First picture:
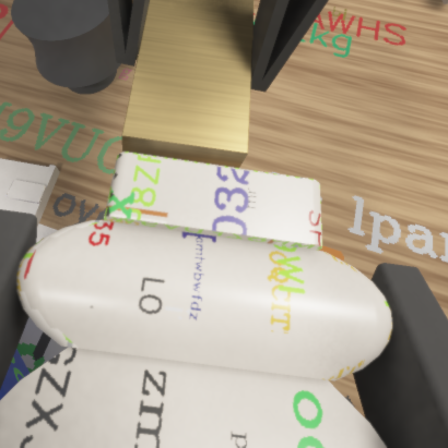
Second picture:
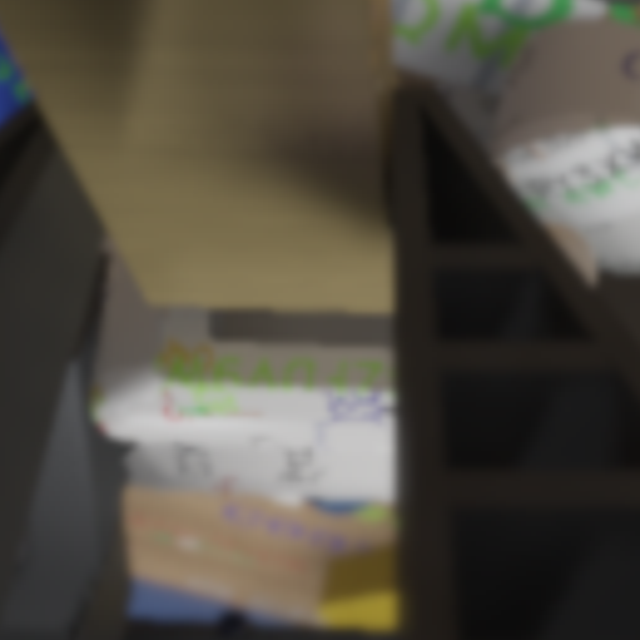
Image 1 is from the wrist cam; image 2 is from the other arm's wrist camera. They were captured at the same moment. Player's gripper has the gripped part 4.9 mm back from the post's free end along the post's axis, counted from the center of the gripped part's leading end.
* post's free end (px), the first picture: (181, 158)
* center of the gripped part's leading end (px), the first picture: (209, 188)
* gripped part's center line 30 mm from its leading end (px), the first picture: (189, 407)
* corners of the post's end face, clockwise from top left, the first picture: (121, 135), (248, 153), (233, 177), (123, 162)
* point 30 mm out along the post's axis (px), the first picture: (156, 359)
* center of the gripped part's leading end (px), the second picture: (339, 266)
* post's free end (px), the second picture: (276, 236)
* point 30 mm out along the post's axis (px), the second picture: (304, 345)
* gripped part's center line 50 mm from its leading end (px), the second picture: (360, 418)
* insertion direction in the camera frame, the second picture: [-0.03, -0.45, -0.89]
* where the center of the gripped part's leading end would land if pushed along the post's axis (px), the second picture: (336, 245)
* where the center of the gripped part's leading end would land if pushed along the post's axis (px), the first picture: (212, 160)
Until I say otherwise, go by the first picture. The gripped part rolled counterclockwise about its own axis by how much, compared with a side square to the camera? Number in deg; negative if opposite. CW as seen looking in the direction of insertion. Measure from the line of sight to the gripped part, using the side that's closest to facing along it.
-7
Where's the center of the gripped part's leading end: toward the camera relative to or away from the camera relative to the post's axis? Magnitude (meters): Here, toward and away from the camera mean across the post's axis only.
0.000 m
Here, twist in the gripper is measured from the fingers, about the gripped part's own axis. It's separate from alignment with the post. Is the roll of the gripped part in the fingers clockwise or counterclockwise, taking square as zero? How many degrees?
0°
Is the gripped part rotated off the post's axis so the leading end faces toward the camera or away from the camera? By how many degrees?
0°
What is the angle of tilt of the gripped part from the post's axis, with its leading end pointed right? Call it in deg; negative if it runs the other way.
0
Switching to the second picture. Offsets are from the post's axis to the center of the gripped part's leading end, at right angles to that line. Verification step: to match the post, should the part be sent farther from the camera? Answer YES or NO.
YES
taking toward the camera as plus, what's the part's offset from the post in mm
+2 mm
